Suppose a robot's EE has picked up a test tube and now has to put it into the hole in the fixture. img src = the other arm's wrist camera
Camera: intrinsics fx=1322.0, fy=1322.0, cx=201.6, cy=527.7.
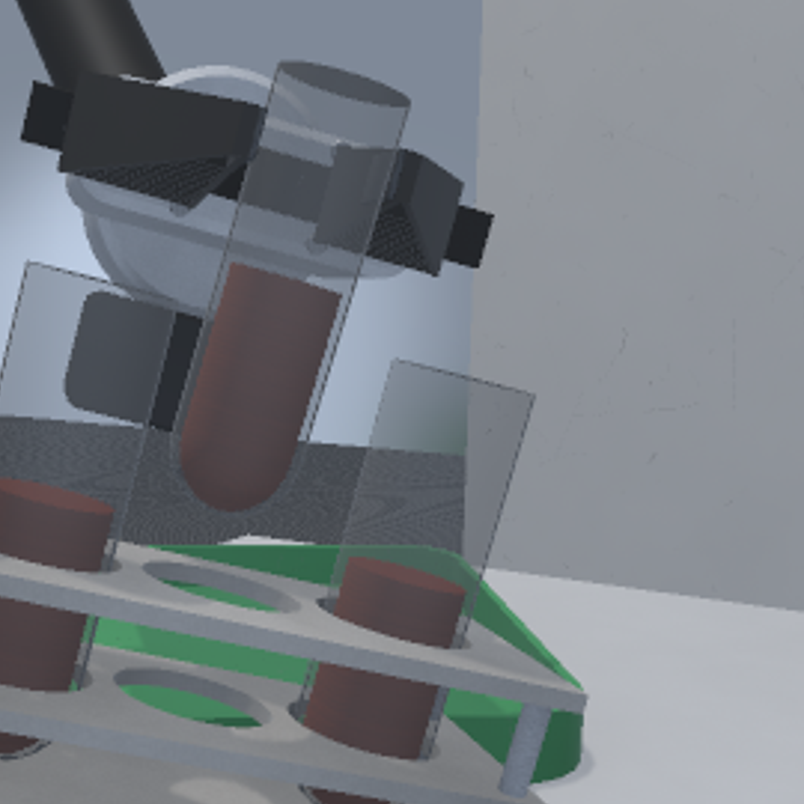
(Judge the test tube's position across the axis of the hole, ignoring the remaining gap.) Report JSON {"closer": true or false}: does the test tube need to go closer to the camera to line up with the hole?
{"closer": true}
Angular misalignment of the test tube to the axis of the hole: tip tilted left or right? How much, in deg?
left, 2°
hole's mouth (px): (222, 586)
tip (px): (217, 512)
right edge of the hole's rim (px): (302, 607)
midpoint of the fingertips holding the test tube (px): (328, 153)
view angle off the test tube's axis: 81°
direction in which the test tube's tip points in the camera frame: [-0.28, 0.95, 0.16]
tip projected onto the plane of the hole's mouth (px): (206, 556)
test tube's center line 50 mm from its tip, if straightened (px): (282, 265)
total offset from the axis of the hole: 28.0 mm
